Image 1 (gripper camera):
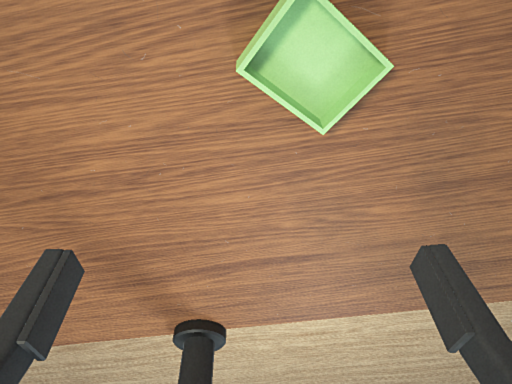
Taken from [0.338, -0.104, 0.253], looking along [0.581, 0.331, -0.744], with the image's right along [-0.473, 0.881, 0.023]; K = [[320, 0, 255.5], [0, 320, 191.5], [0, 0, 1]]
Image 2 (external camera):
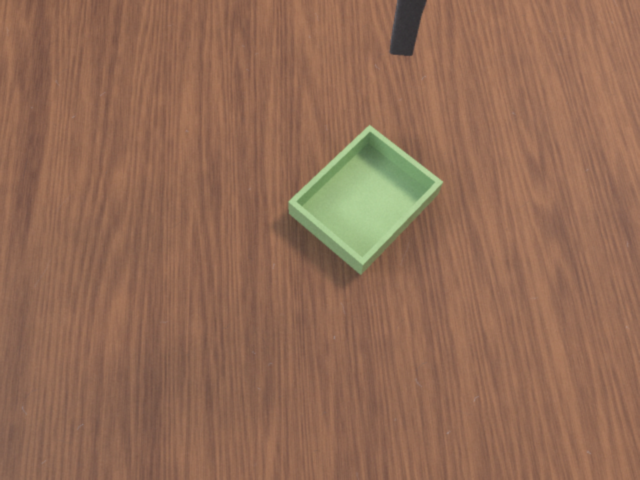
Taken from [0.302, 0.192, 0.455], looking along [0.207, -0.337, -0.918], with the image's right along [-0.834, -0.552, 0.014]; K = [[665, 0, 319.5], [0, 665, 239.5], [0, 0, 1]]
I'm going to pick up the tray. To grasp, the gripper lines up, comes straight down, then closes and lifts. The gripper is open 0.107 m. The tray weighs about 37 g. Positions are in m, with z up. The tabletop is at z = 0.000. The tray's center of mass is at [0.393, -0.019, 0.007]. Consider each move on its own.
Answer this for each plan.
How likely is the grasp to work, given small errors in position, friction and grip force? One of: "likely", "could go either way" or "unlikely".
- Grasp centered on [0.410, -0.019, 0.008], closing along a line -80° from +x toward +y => could go either way
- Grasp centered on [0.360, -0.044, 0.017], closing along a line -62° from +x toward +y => unlikely
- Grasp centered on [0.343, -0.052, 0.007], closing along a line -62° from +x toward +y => unlikely
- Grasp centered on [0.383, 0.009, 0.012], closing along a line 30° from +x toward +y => unlikely
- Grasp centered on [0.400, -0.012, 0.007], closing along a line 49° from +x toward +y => unlikely
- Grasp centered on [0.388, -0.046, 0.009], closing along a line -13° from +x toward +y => likely
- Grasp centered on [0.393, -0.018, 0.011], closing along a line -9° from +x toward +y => likely
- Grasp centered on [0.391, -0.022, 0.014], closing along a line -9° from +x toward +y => likely
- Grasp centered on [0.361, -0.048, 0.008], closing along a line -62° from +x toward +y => unlikely
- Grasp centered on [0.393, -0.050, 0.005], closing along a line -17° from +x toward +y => likely
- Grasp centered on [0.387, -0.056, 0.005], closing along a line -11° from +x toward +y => likely
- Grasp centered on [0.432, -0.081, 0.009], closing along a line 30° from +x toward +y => unlikely
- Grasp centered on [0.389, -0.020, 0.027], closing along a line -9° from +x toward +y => unlikely
